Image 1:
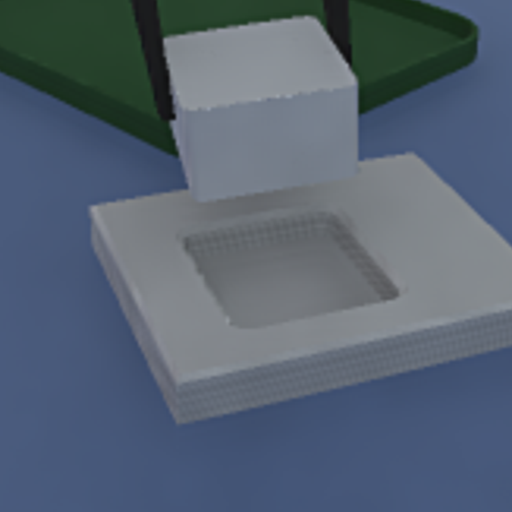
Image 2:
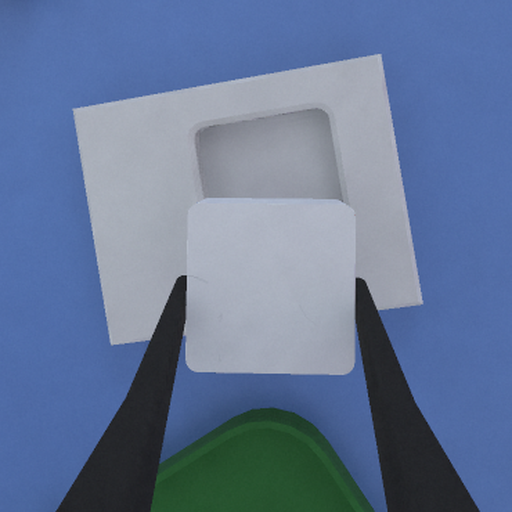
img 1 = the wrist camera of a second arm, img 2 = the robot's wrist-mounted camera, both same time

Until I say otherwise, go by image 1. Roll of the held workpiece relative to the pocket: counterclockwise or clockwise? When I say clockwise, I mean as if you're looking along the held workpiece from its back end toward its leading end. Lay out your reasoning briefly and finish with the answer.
Across its leading end, its midline runs from (181, 159) to (339, 134)
Matched to the pocket, that would run from (184, 166) to (334, 127)
So it's rolled about 10° clockwise
Answer: Clockwise
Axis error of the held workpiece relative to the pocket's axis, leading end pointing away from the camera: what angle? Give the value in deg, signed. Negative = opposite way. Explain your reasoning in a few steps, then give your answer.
If it were straight, the held workpiece would be seen about 63° from end-on
It's seen about 59° from end-on
Its back end leans 63 - 59 = 4° toward the camera, so its leading end points away from the camera
Answer: 4
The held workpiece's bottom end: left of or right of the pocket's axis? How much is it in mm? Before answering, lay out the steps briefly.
Leading end at (260, 146), pocket at (289, 259)
Gap along the axis ≈ 22.0 mm
Pushed straight in, it lands at (258, 214)
Its miss has a component of 32.3 px left
Scale that way ≈ 3.54 px/mm
Offset = 32.3 / 3.54 = 9.1 mm
Answer: Left, 9.1 mm
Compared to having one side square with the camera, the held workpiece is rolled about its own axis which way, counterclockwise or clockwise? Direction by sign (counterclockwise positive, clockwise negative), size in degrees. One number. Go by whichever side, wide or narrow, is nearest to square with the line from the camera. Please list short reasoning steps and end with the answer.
Across its leading end, its midline runs from (181, 159) to (339, 134)
Square to the camera, that would run from (180, 152) to (341, 141)
So it's rolled about 10° counterclockwise
Answer: 10
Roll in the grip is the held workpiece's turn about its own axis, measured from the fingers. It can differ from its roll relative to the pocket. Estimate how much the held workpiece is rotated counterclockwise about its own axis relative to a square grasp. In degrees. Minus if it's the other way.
0
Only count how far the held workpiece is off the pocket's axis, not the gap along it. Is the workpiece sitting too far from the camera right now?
Yes
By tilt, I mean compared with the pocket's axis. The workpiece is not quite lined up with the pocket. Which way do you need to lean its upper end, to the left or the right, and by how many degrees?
To the right, 5°
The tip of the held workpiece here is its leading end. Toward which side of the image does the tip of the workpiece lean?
Right
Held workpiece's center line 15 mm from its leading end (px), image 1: (257, 99)
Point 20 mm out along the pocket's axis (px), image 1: (292, 196)
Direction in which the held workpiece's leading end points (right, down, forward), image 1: [0.12, 0.76, 0.64]
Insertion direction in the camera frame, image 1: [0.02, 0.80, 0.60]
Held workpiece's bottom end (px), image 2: (271, 272)
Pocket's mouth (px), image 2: (269, 186)
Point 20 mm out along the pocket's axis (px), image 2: (262, 191)
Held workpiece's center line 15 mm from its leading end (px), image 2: (270, 280)
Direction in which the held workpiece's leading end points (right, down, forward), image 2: [0.03, 0.04, 1.00]
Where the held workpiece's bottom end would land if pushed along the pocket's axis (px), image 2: (278, 259)
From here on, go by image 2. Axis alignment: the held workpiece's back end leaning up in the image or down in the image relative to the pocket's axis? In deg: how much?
Up, 2°
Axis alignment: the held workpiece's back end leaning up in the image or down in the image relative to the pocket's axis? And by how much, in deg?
Up, 2°
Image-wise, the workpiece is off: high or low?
Low
